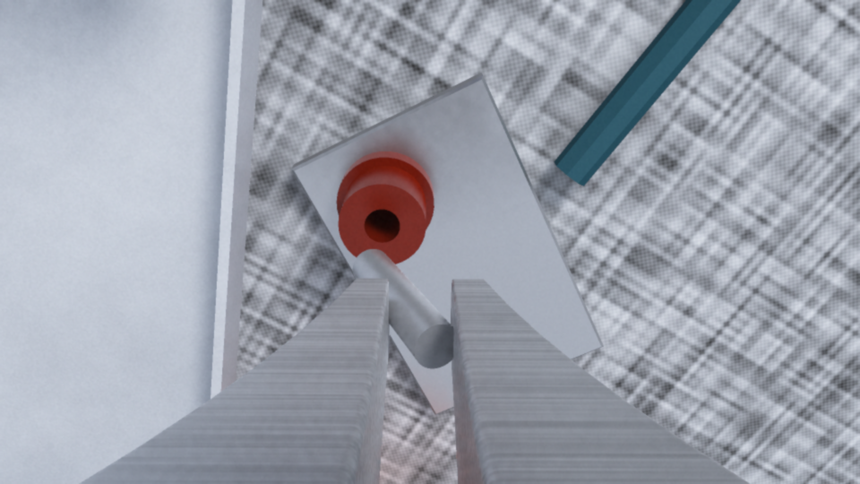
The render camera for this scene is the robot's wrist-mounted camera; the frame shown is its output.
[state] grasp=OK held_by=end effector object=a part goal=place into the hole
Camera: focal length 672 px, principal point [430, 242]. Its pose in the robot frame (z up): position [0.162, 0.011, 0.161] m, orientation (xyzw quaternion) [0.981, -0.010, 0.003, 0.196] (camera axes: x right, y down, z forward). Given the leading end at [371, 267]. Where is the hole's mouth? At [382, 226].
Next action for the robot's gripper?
Tilt the part's tail end 21° to the left and 6° further from the camera, pivoting on its leading end. Move the part 0.9 mm to the right and 1.8 mm nearer to the camera. Then slide it straight in.
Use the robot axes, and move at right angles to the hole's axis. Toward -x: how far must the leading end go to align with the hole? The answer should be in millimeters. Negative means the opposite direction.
-1.2
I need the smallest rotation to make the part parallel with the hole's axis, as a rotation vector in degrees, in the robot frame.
[1, -22, 0]
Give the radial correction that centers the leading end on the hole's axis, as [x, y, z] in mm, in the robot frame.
[1.2, 1.6, 0.0]
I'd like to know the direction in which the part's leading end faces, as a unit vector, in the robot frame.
[-0.37, -0.02, -0.93]
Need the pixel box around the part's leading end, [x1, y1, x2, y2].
[352, 249, 389, 285]
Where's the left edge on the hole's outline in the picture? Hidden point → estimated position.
[364, 223]
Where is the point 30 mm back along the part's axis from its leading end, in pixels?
[429, 337]
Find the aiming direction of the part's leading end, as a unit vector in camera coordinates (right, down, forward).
[-0.38, -0.33, 0.87]
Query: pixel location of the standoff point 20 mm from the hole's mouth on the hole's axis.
[376, 264]
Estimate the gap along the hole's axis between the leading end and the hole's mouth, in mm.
17.7 mm
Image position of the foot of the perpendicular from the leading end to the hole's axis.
[377, 259]
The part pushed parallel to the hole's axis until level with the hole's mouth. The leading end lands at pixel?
[377, 233]
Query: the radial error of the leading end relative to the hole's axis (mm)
2.0 mm
